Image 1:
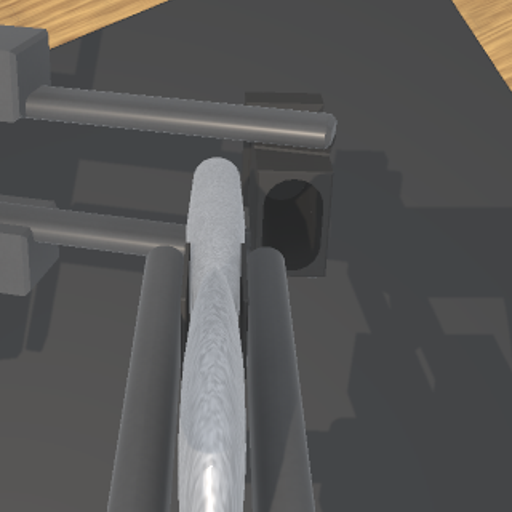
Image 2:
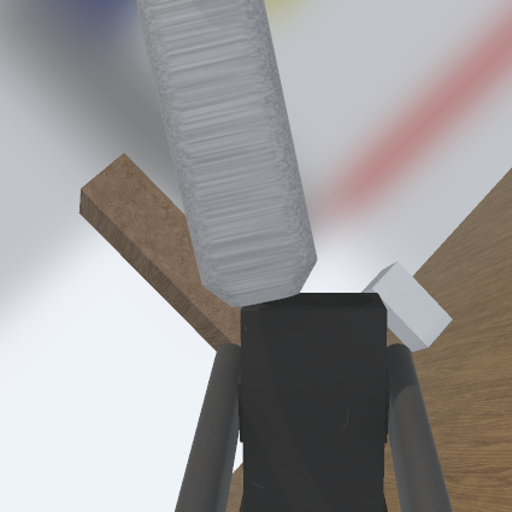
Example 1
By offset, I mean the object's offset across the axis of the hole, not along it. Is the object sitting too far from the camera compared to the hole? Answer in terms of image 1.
No
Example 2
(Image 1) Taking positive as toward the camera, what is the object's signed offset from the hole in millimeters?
+8.4 mm
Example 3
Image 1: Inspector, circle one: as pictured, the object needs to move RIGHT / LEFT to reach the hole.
Right
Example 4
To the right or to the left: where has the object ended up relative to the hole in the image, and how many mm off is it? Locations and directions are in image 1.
To the left, 14.2 mm
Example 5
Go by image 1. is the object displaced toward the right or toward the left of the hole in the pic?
toward the left
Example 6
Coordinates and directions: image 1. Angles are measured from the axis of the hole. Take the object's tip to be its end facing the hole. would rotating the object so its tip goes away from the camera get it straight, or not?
no
